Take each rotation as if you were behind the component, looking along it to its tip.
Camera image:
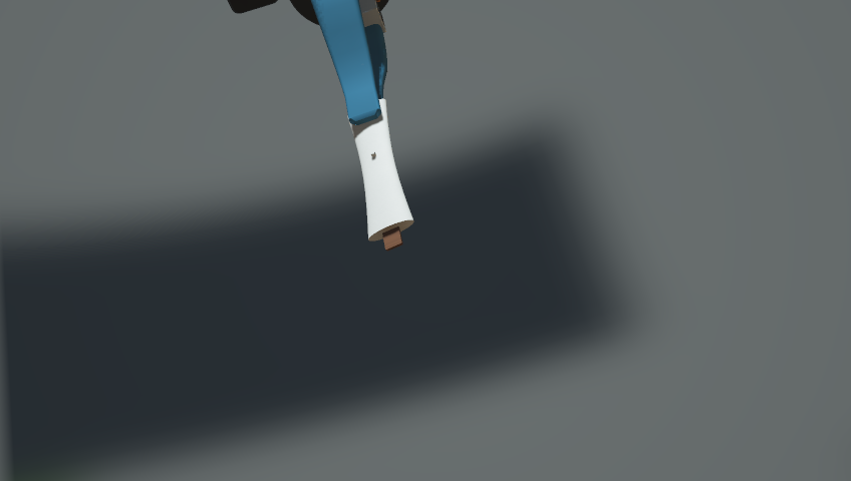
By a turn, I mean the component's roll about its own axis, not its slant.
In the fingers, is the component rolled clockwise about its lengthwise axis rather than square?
yes

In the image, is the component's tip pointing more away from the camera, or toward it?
toward
